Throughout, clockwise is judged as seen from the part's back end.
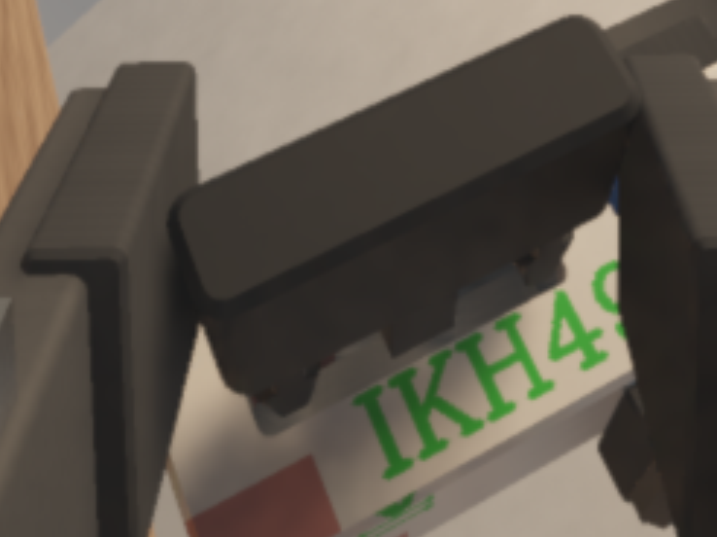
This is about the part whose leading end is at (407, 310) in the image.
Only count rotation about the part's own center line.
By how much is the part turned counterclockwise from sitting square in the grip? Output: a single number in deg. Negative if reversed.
+25
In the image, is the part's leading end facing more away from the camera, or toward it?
away
